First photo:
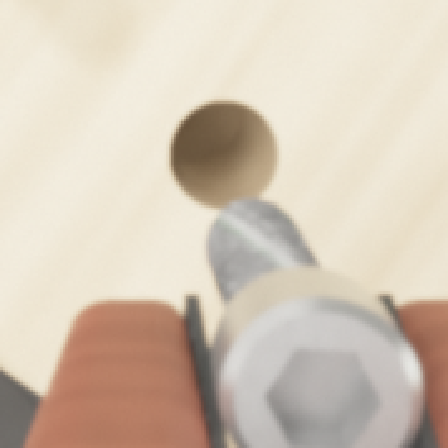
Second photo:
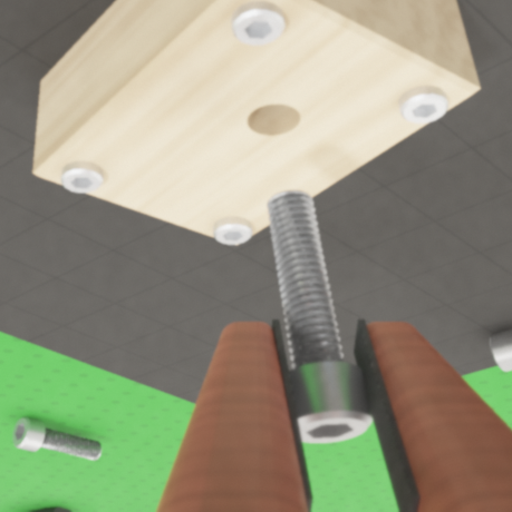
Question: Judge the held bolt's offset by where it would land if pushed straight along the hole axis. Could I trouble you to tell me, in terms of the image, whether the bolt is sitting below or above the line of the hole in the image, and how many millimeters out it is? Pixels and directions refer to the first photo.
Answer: Below, 2.5 mm
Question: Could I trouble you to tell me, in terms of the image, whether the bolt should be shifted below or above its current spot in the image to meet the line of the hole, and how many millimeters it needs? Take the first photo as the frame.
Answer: Above, 2.5 mm
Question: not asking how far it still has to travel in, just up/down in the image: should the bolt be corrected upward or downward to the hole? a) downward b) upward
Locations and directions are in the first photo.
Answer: b
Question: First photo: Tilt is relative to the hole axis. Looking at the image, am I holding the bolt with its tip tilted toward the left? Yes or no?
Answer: No
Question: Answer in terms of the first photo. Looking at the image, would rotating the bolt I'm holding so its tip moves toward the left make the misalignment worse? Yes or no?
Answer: No
